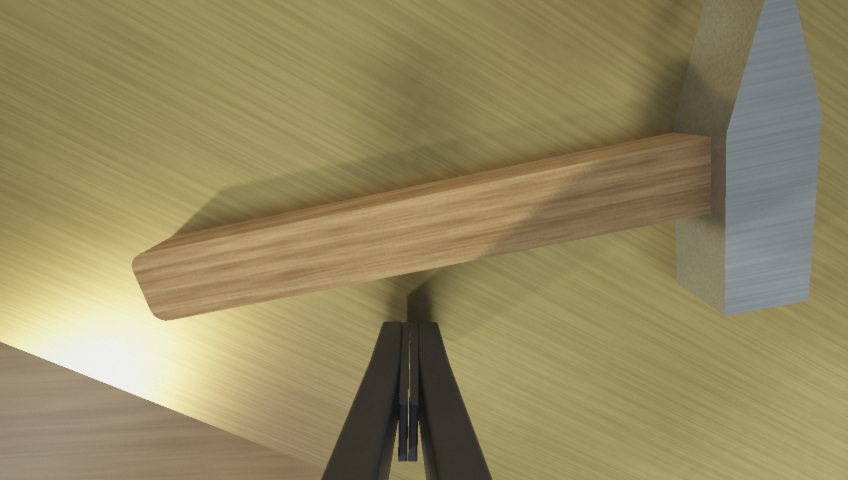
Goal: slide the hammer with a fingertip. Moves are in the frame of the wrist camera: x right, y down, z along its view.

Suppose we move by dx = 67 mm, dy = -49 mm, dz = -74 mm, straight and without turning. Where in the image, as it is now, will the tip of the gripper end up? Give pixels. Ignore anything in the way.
[824, 149]

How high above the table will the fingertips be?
64 mm

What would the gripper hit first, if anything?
Nothing
